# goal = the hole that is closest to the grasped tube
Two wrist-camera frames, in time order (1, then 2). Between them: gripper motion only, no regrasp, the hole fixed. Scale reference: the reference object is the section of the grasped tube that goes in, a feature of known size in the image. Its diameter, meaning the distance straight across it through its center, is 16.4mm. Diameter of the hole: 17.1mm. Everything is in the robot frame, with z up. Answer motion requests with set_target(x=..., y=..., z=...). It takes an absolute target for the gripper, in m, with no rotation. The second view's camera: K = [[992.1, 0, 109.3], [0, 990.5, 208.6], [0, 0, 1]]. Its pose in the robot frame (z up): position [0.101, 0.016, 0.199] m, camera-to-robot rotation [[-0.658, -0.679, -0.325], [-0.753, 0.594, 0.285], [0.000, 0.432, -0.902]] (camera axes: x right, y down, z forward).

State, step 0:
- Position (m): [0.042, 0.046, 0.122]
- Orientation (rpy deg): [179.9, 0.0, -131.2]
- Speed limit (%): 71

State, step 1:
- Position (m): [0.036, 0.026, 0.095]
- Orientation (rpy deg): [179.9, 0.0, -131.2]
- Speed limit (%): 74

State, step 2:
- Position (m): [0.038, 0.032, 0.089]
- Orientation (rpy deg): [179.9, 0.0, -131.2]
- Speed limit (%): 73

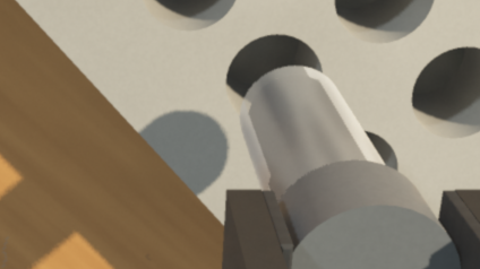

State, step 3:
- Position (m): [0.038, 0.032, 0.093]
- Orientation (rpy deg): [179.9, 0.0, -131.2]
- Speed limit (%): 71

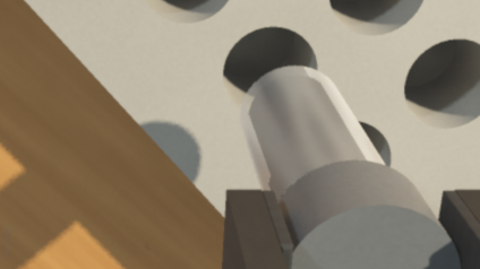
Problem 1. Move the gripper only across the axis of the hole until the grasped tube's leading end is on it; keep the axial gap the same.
set_target(x=0.038, y=0.032, z=0.093)
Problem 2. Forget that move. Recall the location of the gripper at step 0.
[0.042, 0.046, 0.122]
